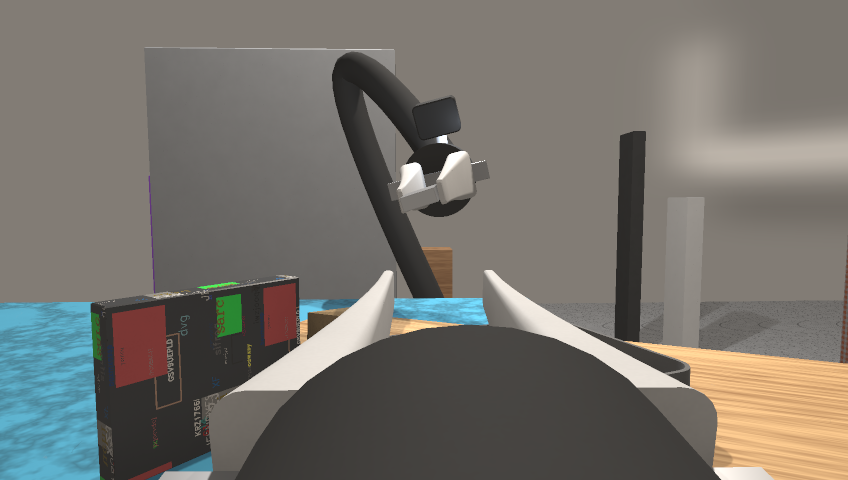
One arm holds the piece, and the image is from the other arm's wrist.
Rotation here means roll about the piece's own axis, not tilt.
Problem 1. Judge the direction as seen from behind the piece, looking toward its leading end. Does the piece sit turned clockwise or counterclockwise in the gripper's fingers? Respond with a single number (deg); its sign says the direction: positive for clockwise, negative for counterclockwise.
4.7
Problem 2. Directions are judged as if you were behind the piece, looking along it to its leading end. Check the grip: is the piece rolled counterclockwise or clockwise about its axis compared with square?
Clockwise
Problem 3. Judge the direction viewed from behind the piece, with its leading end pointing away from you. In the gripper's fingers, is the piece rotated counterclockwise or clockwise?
Clockwise
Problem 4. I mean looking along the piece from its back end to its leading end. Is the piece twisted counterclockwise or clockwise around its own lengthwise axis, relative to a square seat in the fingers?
Clockwise
